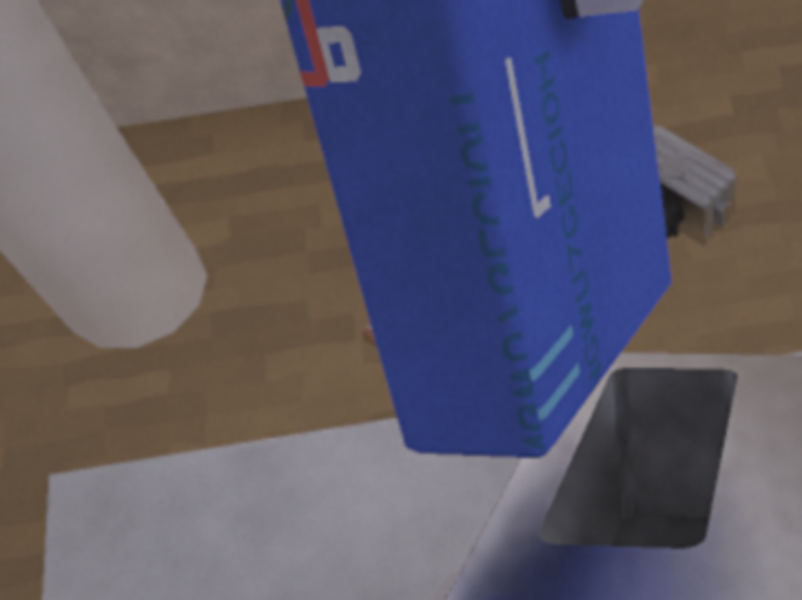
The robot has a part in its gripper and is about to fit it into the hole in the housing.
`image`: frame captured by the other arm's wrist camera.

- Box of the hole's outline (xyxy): [533, 367, 739, 549]
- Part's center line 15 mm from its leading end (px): (525, 202)
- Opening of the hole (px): (651, 443)
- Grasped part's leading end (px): (555, 360)
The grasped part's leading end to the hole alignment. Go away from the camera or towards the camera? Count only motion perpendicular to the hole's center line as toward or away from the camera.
Towards
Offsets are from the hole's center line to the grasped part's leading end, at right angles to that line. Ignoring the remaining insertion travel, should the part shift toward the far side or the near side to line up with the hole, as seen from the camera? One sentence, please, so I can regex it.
It should shift toward the near side.
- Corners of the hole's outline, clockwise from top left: (612, 367), (739, 369), (703, 549), (533, 543)
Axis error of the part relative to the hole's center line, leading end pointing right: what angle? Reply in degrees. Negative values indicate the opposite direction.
+5
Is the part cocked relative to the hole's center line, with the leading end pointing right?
Yes
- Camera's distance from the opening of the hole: 11.0 cm
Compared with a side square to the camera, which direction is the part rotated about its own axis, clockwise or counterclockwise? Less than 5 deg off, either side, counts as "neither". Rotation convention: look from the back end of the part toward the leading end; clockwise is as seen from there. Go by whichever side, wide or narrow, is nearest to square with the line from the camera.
Clockwise
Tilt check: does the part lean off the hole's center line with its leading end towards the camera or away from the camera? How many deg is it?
2 deg away
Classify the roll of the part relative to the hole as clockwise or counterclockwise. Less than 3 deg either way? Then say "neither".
Clockwise
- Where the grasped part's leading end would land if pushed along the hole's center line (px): (562, 442)
